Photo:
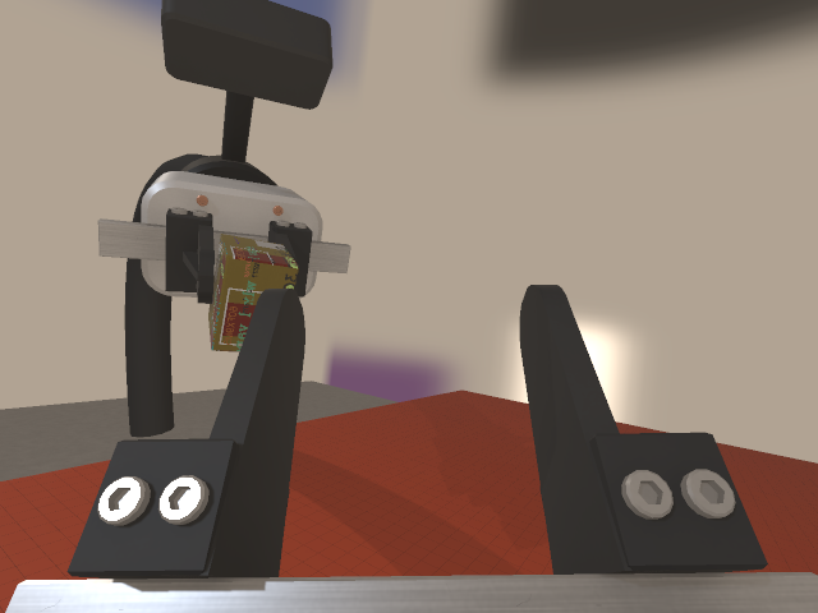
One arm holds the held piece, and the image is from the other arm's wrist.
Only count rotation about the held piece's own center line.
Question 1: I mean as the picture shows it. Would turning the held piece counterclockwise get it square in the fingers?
Yes
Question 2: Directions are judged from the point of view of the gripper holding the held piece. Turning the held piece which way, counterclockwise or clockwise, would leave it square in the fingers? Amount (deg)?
Clockwise, 5 degrees
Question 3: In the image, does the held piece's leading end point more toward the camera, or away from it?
Toward
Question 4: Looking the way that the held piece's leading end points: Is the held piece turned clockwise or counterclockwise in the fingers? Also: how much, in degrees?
Counterclockwise, 5 degrees
